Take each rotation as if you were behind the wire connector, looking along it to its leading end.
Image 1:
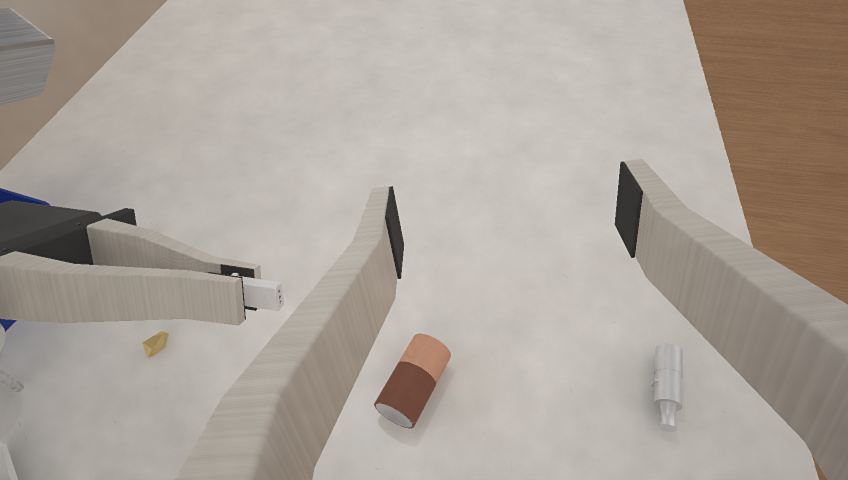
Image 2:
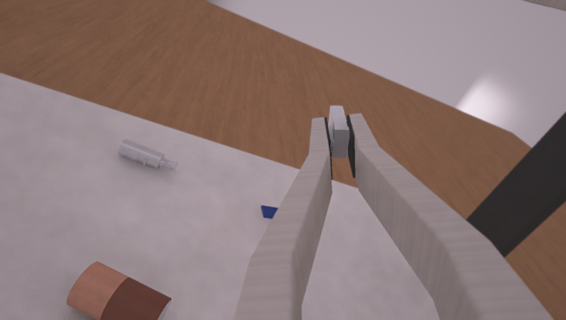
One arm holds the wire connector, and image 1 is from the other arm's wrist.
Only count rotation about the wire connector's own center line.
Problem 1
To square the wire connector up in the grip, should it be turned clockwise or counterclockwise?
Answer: counterclockwise
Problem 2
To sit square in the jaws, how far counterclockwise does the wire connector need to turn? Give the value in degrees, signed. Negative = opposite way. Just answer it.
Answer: 9
